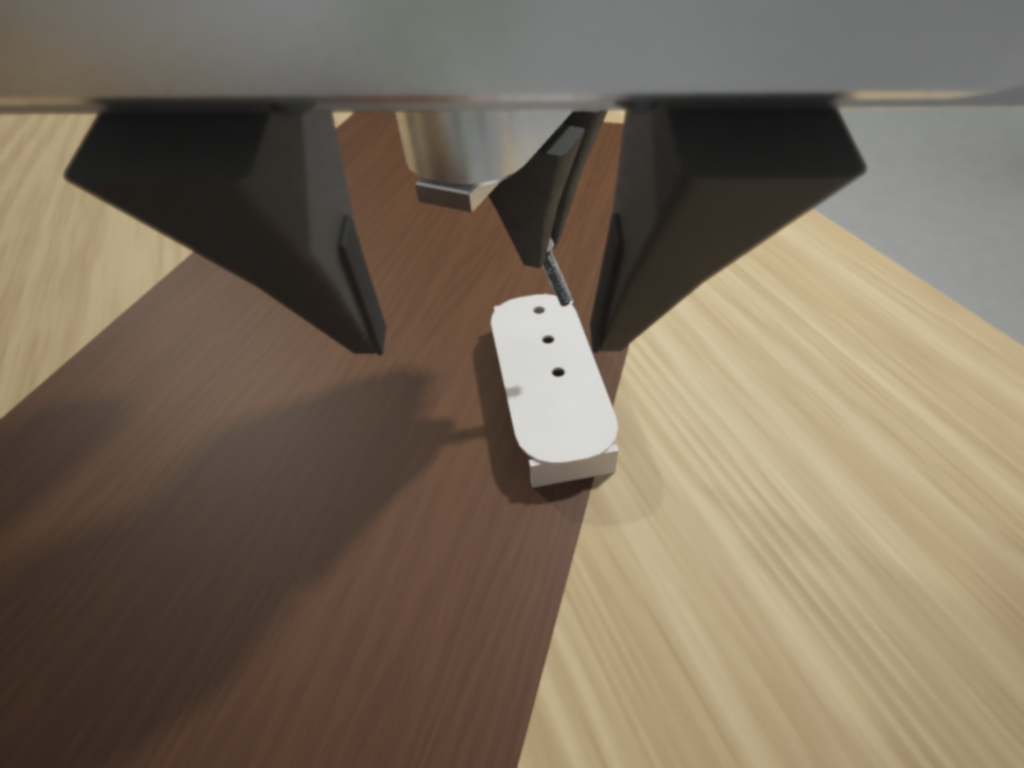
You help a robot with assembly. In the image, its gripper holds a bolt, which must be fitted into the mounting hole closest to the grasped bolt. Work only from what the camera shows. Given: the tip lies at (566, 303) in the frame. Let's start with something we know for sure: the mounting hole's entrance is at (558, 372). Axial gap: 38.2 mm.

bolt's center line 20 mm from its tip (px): (549, 262)
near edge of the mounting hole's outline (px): (558, 377)
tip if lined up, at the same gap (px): (557, 309)
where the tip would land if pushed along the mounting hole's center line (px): (565, 365)
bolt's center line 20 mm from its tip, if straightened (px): (567, 264)

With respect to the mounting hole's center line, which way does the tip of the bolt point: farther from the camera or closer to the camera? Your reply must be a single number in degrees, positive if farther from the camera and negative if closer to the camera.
-10

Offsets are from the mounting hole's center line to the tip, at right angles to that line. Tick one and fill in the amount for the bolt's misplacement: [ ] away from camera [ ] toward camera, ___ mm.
Away from camera, 4.4 mm

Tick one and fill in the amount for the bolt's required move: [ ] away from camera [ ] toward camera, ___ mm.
Toward camera, 4.4 mm

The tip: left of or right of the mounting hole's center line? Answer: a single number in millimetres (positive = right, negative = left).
3.6
